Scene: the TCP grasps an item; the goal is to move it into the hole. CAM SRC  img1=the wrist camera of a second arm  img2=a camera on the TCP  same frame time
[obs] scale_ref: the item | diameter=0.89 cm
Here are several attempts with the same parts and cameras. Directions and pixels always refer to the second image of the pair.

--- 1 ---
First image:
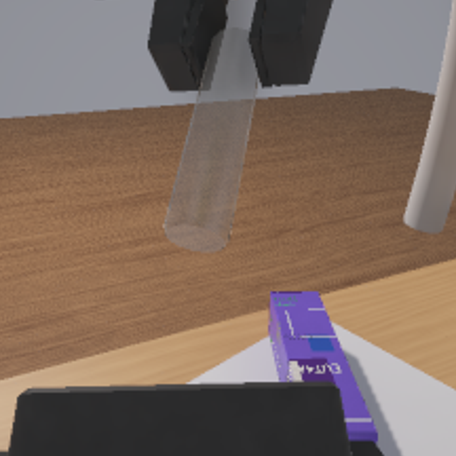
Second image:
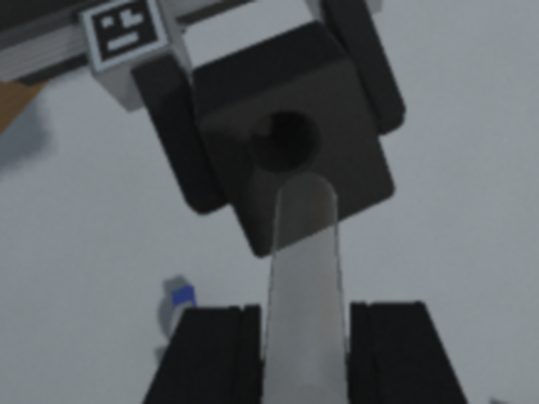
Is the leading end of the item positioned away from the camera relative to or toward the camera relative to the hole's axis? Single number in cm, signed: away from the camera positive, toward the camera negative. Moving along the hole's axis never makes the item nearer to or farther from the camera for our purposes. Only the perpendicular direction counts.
-0.20
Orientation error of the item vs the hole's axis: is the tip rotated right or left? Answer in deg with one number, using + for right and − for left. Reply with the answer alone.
13

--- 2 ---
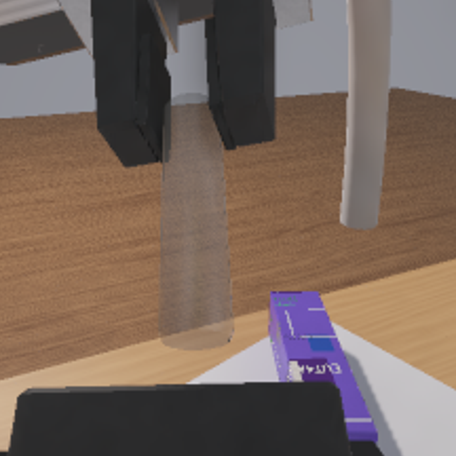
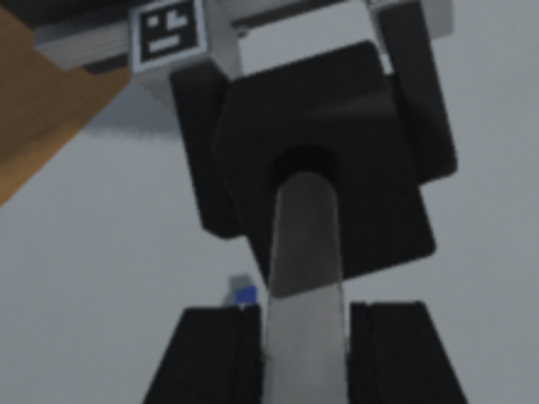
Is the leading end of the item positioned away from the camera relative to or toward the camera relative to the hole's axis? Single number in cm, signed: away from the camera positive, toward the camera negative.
-0.18
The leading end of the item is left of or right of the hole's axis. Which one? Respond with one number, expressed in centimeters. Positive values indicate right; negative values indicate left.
0.01
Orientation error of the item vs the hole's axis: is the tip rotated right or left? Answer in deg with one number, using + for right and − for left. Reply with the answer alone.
0
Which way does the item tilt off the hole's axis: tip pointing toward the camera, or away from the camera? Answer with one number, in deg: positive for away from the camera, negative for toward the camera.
0

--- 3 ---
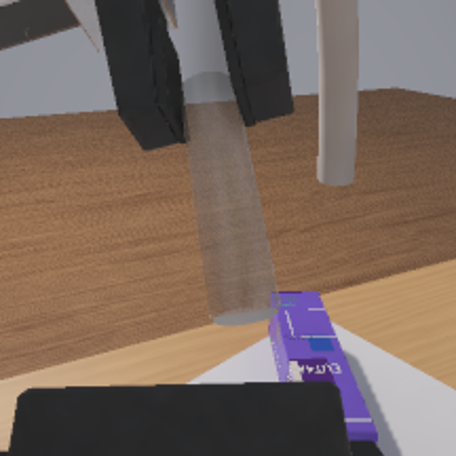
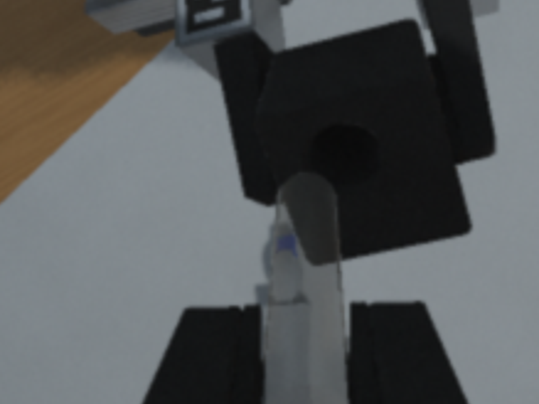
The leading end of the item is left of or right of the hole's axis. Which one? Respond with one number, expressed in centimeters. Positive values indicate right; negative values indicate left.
-0.57
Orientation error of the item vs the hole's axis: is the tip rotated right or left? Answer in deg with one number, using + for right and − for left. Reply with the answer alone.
-4
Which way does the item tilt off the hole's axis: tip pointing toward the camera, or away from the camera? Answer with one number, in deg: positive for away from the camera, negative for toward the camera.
5

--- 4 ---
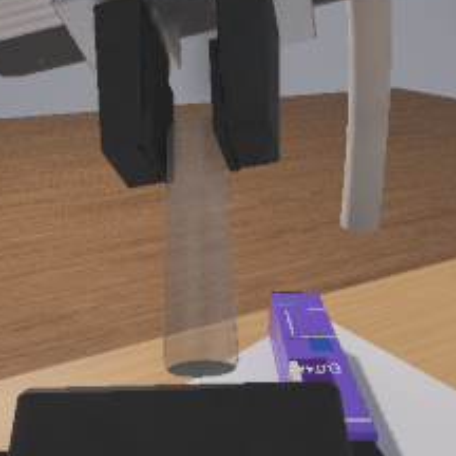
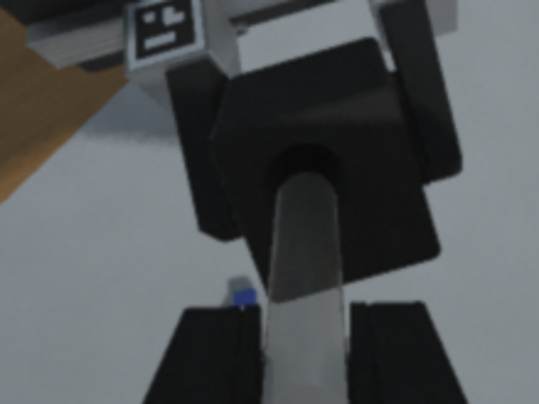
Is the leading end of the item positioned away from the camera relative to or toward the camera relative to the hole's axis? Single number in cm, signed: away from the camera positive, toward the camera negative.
0.00
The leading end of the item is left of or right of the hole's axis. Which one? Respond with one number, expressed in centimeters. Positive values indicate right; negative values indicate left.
0.00
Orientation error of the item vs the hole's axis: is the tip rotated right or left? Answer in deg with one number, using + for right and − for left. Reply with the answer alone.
0
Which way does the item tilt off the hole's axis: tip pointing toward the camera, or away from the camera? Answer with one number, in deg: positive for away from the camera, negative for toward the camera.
0

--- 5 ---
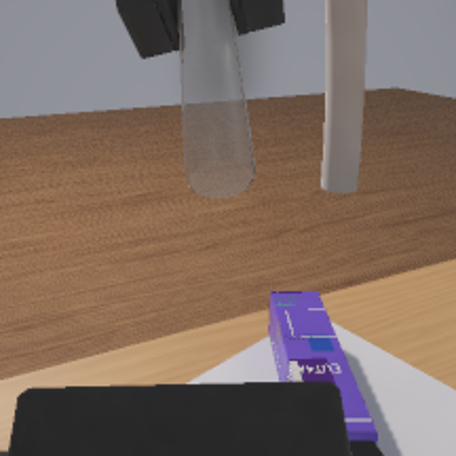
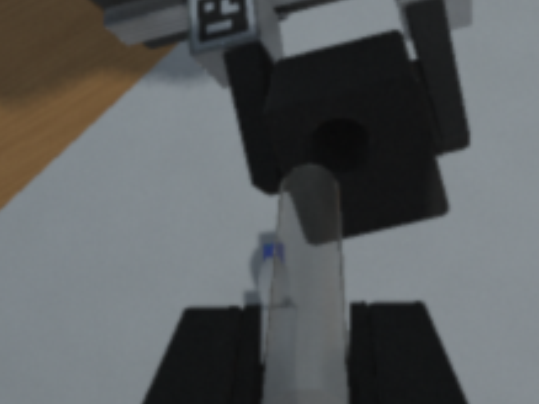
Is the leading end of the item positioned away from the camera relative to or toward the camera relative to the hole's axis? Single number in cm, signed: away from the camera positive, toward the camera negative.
-0.84
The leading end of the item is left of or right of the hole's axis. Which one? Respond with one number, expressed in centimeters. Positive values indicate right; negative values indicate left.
-0.52
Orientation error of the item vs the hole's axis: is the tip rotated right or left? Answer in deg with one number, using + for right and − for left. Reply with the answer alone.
-2
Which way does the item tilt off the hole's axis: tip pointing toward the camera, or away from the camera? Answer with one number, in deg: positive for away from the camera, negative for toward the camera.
0
